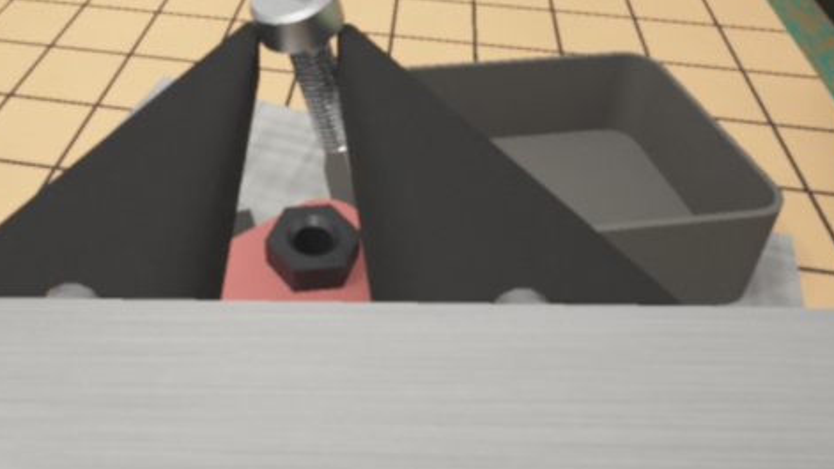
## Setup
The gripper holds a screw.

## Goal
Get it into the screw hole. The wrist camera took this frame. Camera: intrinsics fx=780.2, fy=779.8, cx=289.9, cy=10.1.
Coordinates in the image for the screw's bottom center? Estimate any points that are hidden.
x=338, y=138
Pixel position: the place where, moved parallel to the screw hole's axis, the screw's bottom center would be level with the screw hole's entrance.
x=333, y=249
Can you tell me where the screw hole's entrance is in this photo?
x=313, y=235
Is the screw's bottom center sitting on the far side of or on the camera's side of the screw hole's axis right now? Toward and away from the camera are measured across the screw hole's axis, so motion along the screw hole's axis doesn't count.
camera's side
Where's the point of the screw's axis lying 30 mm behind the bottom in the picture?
x=306, y=38
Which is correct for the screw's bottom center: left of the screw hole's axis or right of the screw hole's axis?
right
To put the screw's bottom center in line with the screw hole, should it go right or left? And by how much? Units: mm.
left, 6 mm
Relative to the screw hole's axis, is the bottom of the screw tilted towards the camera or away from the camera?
away
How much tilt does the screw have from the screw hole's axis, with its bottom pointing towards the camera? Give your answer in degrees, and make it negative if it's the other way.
-4.1
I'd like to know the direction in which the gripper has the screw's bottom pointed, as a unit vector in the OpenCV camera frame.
[0.27, 0.80, 0.53]
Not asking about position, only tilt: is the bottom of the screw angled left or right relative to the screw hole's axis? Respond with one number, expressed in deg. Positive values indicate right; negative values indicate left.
15.4
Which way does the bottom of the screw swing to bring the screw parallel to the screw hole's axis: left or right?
left
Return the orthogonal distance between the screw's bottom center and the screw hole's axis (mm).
7 mm
